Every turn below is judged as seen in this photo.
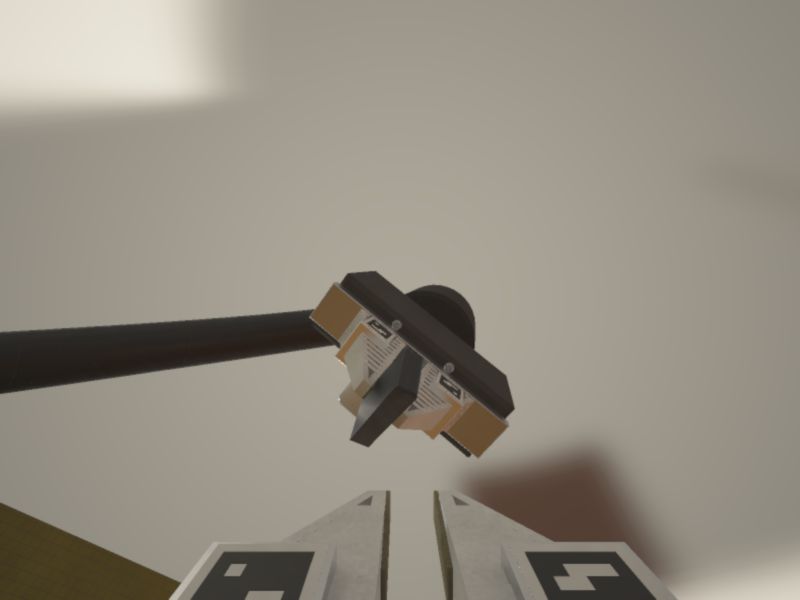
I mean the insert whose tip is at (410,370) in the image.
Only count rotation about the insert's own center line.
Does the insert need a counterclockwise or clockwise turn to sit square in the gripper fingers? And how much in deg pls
Clockwise, 20°
